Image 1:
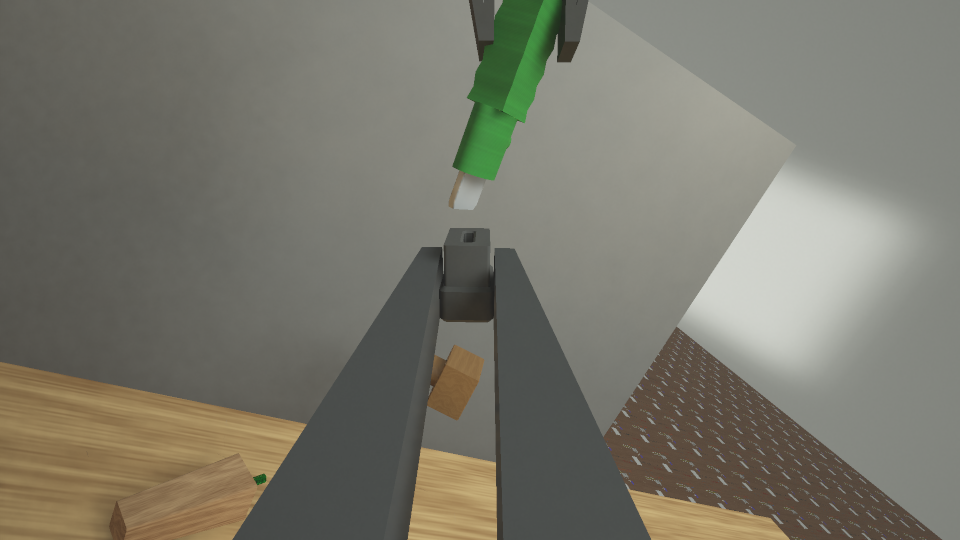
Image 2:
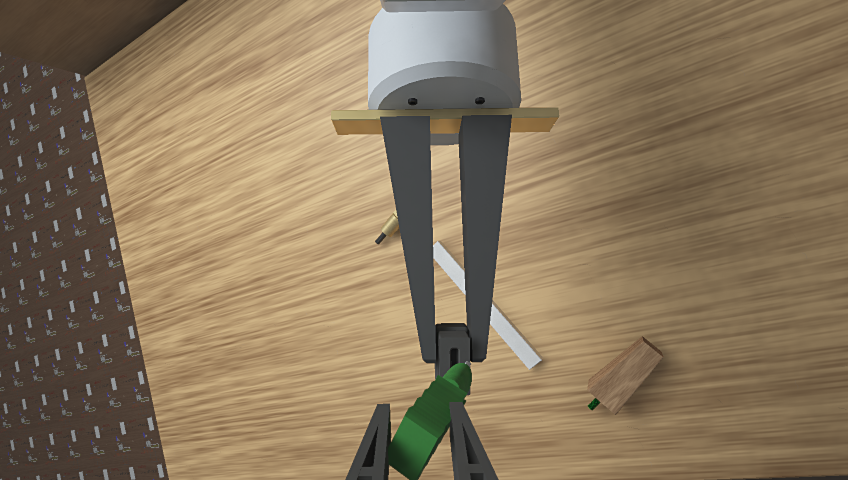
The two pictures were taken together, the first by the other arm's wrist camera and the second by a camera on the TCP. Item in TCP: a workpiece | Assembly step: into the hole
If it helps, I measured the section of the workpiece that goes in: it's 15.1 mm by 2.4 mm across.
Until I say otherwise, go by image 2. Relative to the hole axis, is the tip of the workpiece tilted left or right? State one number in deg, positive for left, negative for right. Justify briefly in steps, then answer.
Tip at [462, 375]
50 mm back along its center line: [425, 427]
If it were straight, that would be at [479, 430]
The difference has a component of 52.0 px left
At about 3.16 px/mm, that's 52.0 / 3.16 = 16.5 mm
Its back end leans asin(16.5 / 50) = 19° that way, so its tip points right
So: -19
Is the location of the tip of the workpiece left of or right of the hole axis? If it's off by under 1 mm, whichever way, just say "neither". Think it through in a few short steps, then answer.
Tip at [462, 375], hole at [455, 366]
Gap along the axis ≈ 8.8 mm
Pushed straight in, it lands at [460, 368]
Its miss has a component of 4.6 px right
Scale that way ≈ 2.22 px/mm
Offset = 4.6 / 2.22 = 2.1 mm
So: right
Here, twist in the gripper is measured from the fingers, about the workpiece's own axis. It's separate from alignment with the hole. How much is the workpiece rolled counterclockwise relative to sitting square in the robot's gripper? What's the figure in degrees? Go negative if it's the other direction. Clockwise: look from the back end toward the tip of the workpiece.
-28
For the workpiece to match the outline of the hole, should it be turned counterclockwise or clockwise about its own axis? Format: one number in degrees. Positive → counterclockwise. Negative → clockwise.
+28
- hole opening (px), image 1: [468, 236]
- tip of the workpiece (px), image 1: [461, 208]
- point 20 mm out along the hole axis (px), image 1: [469, 172]
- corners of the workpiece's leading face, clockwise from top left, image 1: [448, 206], [468, 207], [473, 210], [453, 208]
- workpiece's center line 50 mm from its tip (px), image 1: [521, 44]
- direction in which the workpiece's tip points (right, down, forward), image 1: [-0.35, 0.89, 0.28]
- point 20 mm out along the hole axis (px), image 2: [459, 382]
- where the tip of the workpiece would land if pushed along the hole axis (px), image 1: [461, 235]
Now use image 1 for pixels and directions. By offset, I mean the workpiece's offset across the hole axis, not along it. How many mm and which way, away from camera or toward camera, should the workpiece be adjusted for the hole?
1.1 mm toward the camera.
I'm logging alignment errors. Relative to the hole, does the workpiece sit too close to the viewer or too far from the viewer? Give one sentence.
It sits too far from the viewer.
